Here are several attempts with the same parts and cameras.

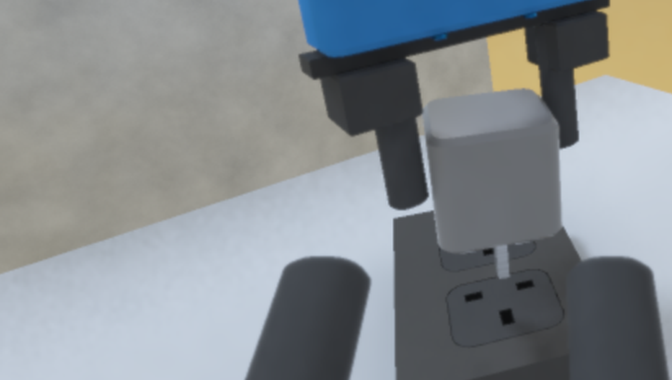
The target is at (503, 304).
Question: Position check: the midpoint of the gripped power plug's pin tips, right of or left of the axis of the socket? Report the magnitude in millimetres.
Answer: 1 mm right
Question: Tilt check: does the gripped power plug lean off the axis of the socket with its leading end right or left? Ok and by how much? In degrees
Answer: 2.4° left
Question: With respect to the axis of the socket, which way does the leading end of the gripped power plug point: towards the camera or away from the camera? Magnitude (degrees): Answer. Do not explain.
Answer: 2.2° away
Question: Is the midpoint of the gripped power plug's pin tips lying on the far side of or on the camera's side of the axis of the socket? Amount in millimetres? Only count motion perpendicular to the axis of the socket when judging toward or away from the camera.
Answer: 6 mm to the camera's side
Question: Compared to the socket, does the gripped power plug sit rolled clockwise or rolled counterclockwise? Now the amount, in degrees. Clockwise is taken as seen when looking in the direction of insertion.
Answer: 0.5° clockwise

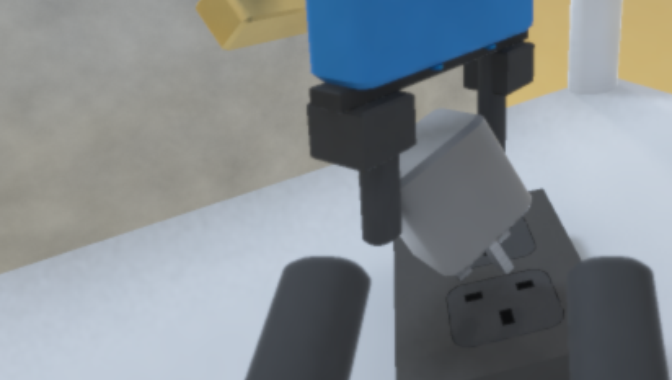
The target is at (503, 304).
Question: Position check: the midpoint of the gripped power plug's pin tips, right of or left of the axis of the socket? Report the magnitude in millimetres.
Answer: 1 mm left
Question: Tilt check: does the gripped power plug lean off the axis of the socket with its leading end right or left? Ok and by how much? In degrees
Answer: 21.8° right
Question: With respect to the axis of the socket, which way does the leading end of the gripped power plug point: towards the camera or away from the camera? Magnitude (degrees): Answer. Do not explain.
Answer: 1.5° away
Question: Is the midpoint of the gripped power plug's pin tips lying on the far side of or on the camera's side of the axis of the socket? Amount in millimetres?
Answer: 5 mm to the far side
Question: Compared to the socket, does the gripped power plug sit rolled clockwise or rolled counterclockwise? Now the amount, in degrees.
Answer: 24.4° counterclockwise

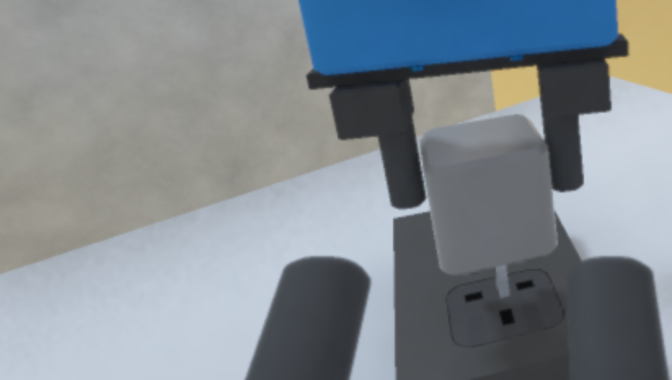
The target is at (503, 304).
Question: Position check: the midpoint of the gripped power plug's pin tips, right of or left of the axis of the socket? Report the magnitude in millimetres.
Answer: 0 mm
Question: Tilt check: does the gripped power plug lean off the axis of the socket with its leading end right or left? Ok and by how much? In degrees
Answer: 0.1° right
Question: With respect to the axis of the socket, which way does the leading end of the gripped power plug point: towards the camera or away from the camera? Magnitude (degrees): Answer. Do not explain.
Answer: 0.1° towards
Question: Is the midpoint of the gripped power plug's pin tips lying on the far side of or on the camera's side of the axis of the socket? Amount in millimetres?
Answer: 0 mm
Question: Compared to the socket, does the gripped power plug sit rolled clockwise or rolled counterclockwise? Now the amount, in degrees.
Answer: 0.0°

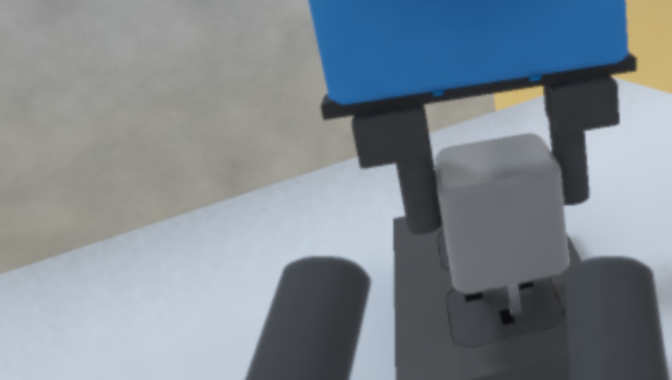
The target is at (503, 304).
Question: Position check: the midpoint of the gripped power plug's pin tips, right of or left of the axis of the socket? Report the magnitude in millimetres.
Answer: 4 mm right
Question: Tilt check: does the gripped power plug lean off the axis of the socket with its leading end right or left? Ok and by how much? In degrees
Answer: 0.0°
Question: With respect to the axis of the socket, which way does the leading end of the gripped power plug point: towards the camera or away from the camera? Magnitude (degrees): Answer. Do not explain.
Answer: 0.0°
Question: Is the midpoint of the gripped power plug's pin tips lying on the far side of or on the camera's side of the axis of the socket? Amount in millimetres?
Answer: 0 mm
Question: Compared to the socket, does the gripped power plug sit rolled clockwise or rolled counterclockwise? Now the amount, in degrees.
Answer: 1.5° clockwise

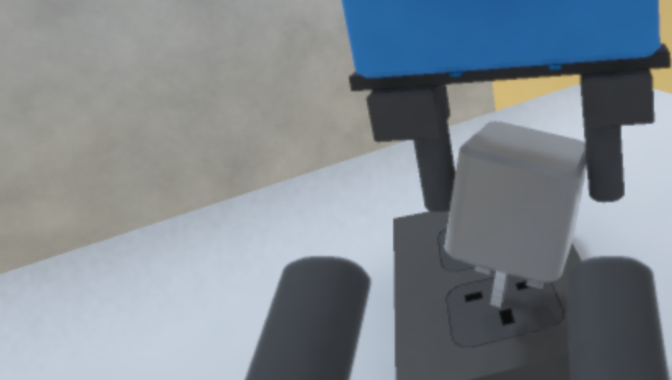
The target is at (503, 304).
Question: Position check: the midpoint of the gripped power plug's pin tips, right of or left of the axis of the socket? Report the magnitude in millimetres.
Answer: 0 mm
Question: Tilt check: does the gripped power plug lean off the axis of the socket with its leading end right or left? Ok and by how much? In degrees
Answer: 15.6° left
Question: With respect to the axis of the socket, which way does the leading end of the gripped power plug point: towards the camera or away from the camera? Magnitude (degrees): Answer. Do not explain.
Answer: 2.1° towards
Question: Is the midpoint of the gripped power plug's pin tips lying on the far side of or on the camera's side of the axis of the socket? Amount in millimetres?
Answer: 4 mm to the camera's side
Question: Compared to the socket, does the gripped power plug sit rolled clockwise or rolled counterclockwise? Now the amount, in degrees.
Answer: 25.3° clockwise

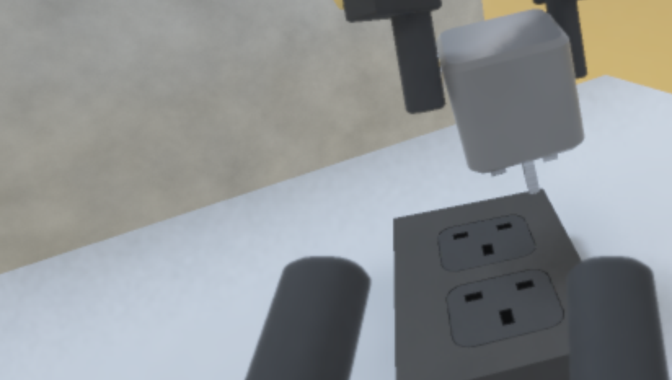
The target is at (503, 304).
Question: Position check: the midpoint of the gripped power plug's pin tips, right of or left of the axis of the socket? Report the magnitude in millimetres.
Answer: 16 mm right
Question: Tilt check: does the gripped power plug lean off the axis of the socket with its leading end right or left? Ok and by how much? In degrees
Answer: 5.2° right
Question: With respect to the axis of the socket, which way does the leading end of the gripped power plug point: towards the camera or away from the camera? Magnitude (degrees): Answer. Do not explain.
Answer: 6.9° away
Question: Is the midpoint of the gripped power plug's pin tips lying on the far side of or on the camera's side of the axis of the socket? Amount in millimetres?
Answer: 10 mm to the far side
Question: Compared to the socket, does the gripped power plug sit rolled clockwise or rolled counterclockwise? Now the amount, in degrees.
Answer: 1.4° clockwise

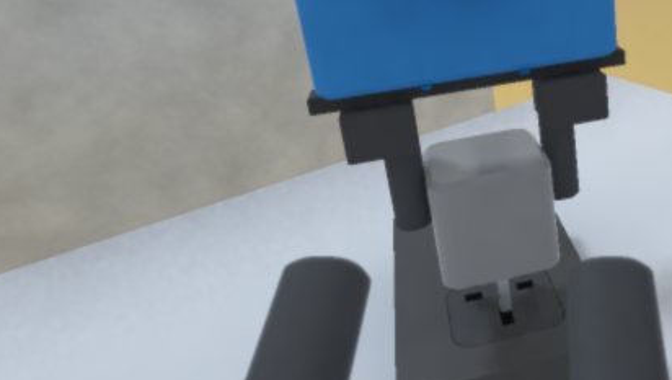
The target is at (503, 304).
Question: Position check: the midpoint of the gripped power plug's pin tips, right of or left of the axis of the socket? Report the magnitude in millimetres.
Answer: 0 mm
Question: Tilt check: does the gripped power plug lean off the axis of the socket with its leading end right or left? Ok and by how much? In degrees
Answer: 0.0°
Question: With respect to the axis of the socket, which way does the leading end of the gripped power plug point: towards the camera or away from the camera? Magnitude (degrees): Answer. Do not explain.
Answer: 0.0°
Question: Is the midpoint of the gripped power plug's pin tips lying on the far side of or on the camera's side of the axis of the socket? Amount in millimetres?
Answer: 0 mm
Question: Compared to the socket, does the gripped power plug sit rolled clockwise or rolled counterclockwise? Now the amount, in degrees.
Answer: 0.0°

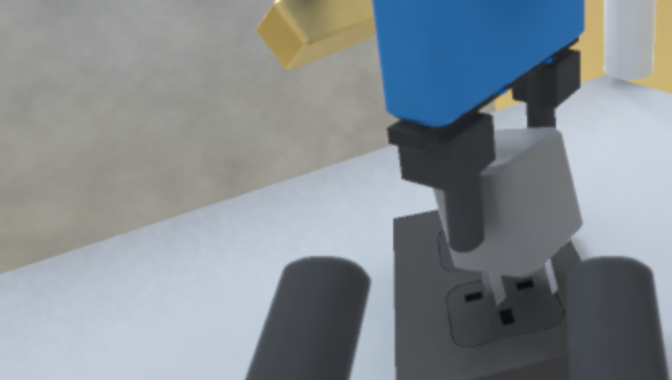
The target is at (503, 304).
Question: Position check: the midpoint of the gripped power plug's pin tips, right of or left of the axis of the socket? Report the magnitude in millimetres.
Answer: 12 mm right
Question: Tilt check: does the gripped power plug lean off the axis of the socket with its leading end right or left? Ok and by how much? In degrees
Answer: 7.2° right
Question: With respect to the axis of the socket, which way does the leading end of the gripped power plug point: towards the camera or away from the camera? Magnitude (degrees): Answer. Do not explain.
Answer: 7.7° towards
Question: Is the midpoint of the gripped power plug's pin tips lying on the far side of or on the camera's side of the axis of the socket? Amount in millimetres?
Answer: 1 mm to the far side
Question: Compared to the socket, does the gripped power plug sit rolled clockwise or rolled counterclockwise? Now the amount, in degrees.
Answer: 43.7° counterclockwise
